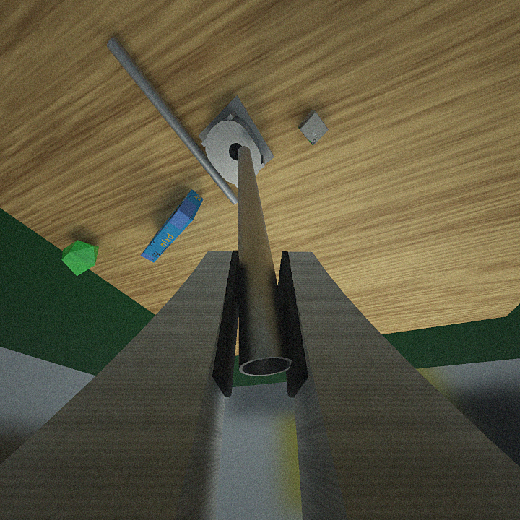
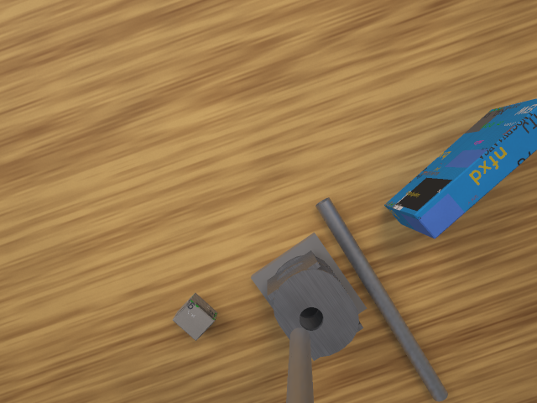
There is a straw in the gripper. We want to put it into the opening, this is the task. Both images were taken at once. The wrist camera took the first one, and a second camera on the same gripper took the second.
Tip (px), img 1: (244, 153)
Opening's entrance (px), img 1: (236, 152)
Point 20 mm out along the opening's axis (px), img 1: (234, 158)
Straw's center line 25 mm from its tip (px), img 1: (245, 163)
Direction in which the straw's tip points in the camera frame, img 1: [-0.09, -0.68, 0.73]
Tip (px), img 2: (300, 337)
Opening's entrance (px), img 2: (311, 319)
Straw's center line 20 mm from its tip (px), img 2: (300, 357)
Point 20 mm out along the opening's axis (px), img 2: (316, 335)
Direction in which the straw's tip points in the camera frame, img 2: [0.08, -0.09, 0.99]
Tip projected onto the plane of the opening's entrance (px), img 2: (297, 323)
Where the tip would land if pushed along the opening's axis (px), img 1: (245, 148)
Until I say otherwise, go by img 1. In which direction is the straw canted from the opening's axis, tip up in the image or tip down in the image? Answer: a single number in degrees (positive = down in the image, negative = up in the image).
0
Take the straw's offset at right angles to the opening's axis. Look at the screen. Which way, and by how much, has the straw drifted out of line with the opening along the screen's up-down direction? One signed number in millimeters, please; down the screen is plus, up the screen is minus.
-3 mm
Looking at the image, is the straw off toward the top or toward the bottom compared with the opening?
It's off toward the top of the image.
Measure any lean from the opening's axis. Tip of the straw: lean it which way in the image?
Right
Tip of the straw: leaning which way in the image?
Left
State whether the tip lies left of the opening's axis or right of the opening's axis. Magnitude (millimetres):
7 mm right
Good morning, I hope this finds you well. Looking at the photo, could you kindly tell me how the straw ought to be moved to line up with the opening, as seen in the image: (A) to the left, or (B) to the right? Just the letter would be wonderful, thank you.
A
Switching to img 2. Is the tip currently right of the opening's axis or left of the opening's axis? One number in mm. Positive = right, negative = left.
-8
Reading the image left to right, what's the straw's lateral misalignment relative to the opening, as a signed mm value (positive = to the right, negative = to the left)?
-8 mm
